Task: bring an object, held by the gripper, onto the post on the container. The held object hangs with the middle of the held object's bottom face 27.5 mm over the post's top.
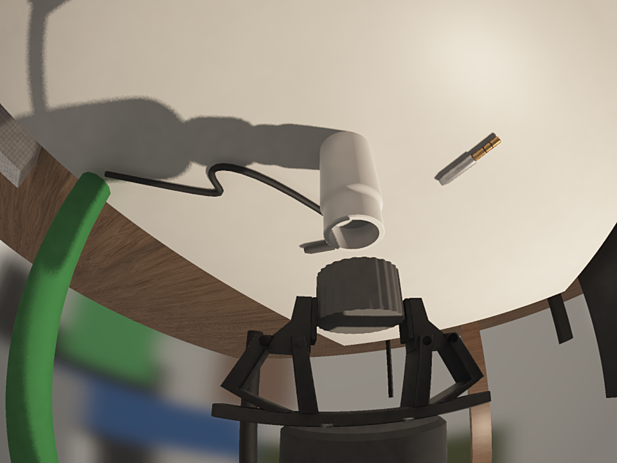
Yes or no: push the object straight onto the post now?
Yes. It's lined up and straight, so push it straight on.
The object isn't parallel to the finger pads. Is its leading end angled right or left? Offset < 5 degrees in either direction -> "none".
none
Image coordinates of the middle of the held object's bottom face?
[357, 277]
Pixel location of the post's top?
[354, 235]
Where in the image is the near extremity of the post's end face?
[352, 216]
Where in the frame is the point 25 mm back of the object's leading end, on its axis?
[360, 323]
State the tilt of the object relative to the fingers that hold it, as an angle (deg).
0 degrees
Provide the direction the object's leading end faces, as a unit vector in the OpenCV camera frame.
[0.03, -0.81, 0.59]
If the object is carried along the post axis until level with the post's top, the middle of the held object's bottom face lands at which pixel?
[354, 235]
